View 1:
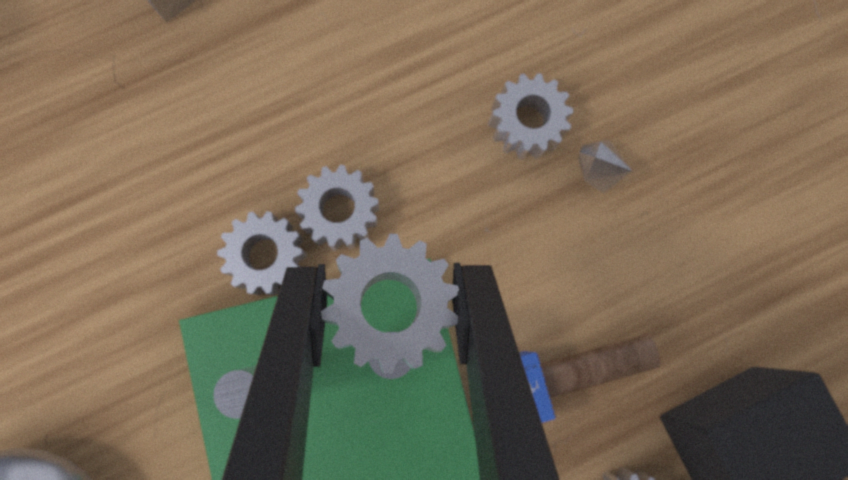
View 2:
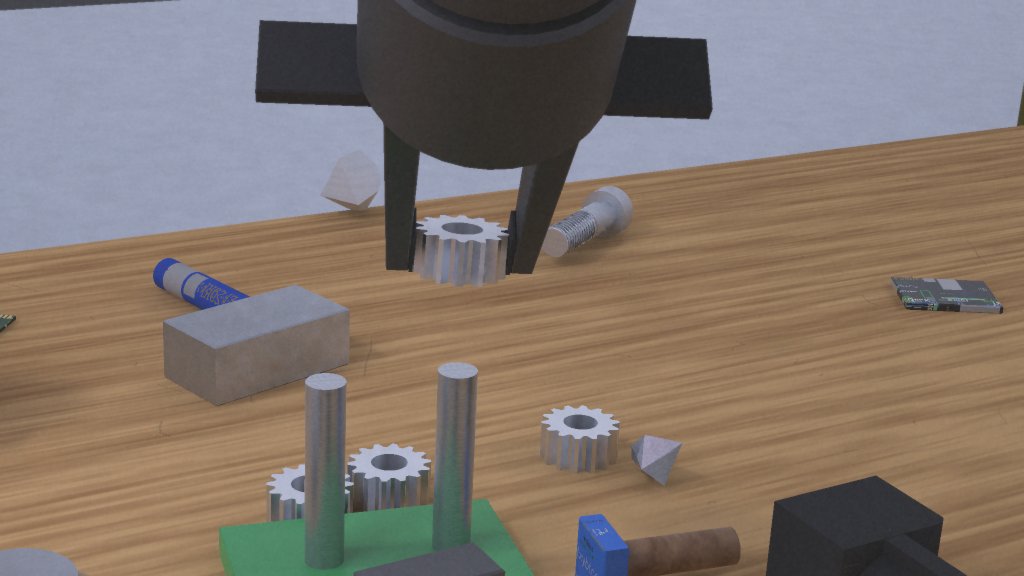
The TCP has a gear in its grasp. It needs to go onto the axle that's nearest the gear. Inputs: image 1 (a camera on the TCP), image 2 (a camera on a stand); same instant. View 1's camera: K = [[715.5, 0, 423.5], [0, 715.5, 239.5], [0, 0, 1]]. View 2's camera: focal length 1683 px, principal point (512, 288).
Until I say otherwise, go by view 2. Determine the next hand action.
Tilt the gear's back end 2.4° to the left and 2.5° nearer to the camera, pivoting on its leading end. Move the gear 0.9 mm to the right and 11.6 mm nearer to the camera. Then guide it straight on.
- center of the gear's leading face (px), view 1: (388, 307)
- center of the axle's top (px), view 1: (391, 355)
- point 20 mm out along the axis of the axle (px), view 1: (390, 357)
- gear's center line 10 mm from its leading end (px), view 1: (390, 304)
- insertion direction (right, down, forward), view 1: [-0.04, 0.13, 0.99]
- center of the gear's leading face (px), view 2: (458, 271)
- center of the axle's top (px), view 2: (457, 370)
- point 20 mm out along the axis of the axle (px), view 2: (460, 310)
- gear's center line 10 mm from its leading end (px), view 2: (461, 241)
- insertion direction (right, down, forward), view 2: [-0.05, 0.93, 0.36]
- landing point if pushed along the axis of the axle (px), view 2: (455, 355)
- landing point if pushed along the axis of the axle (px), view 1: (390, 311)
